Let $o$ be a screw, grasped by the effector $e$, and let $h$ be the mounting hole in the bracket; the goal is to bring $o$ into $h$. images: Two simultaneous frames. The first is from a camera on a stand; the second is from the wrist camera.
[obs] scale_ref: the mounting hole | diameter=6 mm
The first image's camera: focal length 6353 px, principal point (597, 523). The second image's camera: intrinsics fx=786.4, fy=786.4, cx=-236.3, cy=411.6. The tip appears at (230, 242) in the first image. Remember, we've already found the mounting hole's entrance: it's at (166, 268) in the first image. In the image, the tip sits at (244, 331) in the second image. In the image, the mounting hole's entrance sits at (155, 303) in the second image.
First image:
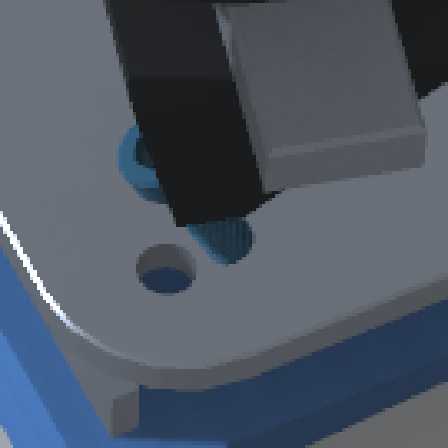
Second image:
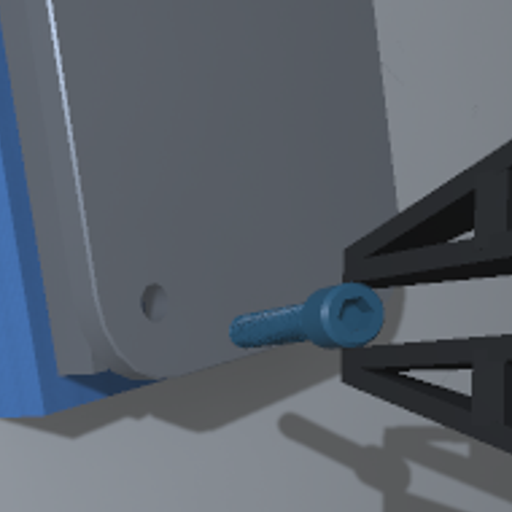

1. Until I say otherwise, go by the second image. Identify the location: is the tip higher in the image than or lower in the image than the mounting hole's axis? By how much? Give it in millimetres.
lower, 5.8 mm
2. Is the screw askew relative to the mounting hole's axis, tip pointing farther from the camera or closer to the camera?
farther
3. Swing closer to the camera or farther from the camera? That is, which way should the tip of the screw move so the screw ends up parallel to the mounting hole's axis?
closer
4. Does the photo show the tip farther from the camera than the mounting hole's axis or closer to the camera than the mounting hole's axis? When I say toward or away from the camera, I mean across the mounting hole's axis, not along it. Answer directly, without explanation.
farther
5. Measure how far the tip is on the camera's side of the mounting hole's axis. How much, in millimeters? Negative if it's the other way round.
-4.0
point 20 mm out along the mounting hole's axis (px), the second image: (288, 284)
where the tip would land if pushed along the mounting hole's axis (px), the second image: (175, 338)
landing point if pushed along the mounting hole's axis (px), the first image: (226, 303)
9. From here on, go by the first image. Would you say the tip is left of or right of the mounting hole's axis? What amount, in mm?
right, 6.0 mm
